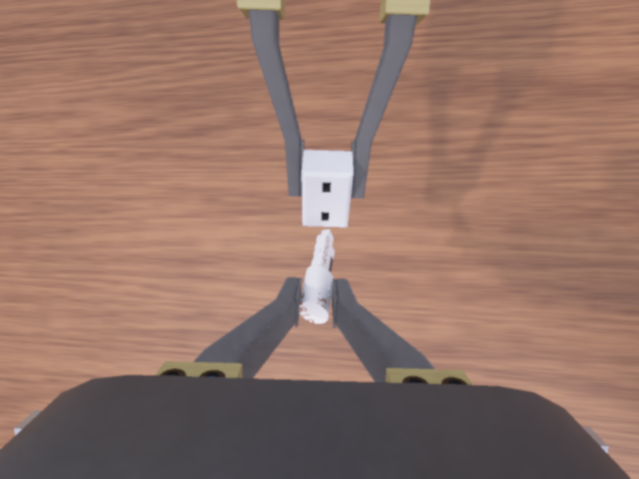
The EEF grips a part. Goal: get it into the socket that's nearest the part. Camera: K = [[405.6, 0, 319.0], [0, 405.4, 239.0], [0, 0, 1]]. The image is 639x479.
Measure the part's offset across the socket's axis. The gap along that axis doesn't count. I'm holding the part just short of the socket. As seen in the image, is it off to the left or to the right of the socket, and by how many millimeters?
To the right, 1 mm
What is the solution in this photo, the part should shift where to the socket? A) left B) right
A
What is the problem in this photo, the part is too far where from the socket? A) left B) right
B
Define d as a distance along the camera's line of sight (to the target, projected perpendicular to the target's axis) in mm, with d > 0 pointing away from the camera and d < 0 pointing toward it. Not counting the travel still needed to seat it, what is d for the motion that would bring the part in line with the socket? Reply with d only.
-1
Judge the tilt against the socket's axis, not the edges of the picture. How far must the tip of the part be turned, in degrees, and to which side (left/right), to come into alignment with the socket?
7 degrees, left
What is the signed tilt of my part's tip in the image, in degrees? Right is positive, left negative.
7°
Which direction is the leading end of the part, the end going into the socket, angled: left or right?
right
